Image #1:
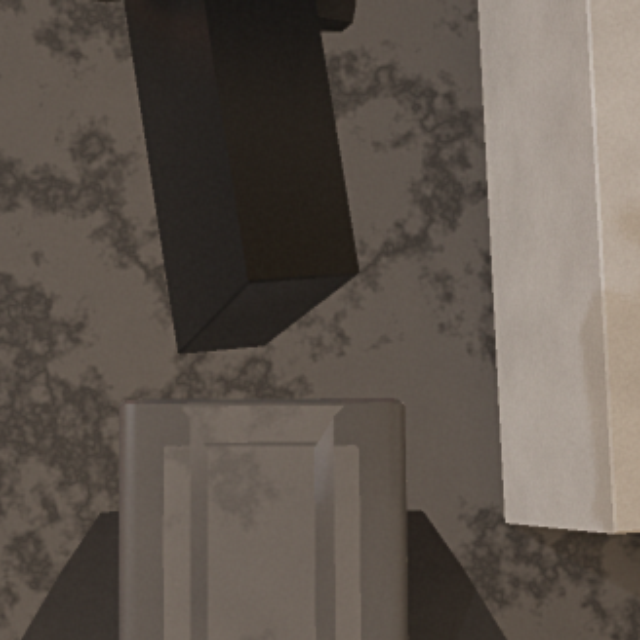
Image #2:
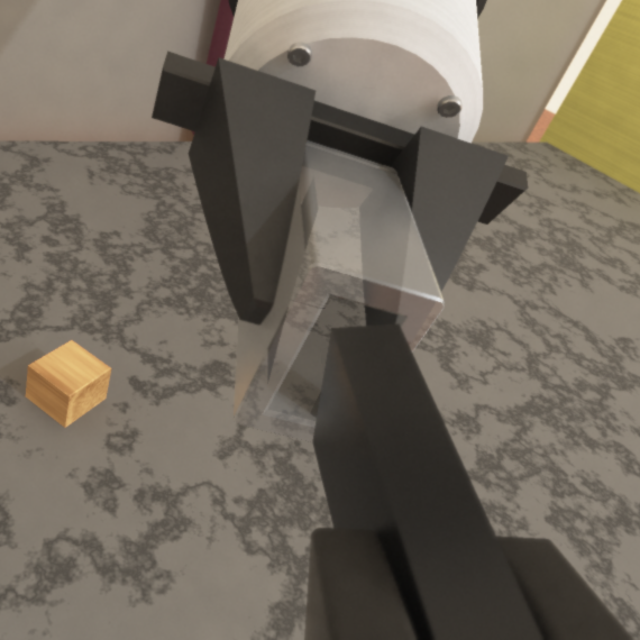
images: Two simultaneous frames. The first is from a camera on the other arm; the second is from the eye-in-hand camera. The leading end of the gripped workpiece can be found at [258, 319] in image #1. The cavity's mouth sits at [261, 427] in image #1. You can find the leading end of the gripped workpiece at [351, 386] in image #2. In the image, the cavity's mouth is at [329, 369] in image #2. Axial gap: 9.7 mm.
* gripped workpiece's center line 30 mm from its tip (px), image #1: [210, 17]
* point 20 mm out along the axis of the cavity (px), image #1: [260, 233]
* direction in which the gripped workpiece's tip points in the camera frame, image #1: [0.15, 0.99, -0.04]
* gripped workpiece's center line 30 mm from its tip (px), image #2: [413, 571]
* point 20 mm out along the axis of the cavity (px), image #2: [340, 462]
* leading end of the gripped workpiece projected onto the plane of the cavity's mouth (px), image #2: [345, 345]
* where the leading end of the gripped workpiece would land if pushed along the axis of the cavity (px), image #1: [258, 419]
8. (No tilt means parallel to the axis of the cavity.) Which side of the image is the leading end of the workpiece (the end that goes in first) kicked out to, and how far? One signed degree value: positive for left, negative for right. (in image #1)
-8.6°
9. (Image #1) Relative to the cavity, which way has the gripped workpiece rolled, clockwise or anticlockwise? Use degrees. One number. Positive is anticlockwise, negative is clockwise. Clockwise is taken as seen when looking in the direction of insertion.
17.0
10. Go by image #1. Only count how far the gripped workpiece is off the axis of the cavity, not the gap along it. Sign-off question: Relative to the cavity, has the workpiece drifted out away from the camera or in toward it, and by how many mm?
In toward the camera, 6 mm
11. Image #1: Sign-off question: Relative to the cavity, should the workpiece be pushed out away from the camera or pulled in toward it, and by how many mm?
Out away from the camera, 6 mm
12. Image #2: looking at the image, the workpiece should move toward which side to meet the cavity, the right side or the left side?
the left side
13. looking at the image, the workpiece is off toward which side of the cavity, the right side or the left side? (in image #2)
the right side
